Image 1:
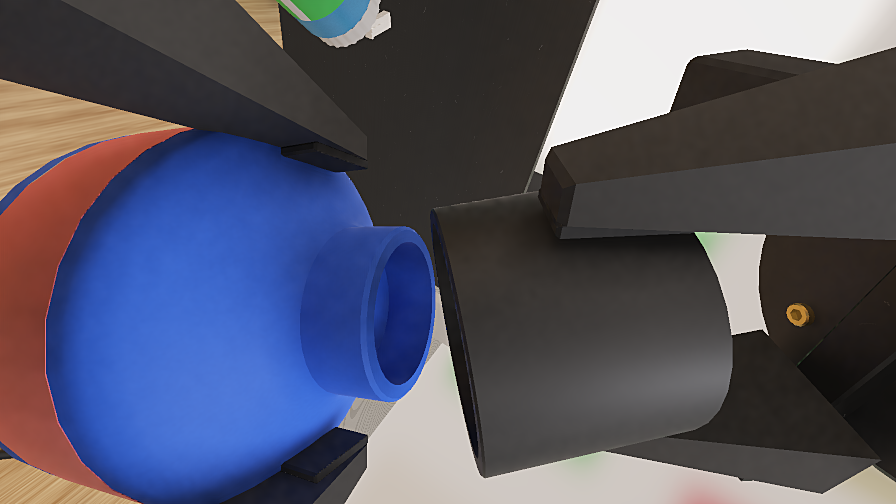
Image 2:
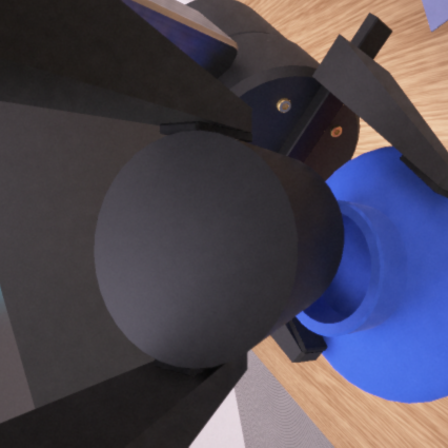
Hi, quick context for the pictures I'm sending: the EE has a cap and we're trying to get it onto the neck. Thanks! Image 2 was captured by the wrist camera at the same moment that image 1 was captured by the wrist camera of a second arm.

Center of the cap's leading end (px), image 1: [451, 333]
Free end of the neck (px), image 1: [408, 311]
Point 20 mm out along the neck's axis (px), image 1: [509, 317]
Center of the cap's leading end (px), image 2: [266, 234]
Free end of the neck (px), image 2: [325, 265]
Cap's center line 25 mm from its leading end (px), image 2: [203, 244]
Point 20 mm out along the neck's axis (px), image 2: [263, 266]
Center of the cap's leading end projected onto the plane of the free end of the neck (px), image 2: [301, 237]
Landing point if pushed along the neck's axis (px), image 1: [381, 327]
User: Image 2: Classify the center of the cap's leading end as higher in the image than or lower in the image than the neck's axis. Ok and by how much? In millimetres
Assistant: Higher, 7.0 mm
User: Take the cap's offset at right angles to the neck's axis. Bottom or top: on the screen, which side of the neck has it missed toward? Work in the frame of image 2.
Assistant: top
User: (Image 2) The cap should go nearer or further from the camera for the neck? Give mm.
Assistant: Nearer, 8.9 mm.
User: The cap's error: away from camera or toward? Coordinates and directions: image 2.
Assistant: Away from the camera.
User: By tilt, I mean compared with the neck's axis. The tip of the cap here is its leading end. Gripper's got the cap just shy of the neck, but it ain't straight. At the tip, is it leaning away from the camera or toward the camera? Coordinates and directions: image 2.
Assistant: Away
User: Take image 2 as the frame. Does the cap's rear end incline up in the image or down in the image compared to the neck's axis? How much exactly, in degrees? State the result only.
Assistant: Down, 7°
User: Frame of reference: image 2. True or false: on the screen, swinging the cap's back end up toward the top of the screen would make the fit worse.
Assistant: False
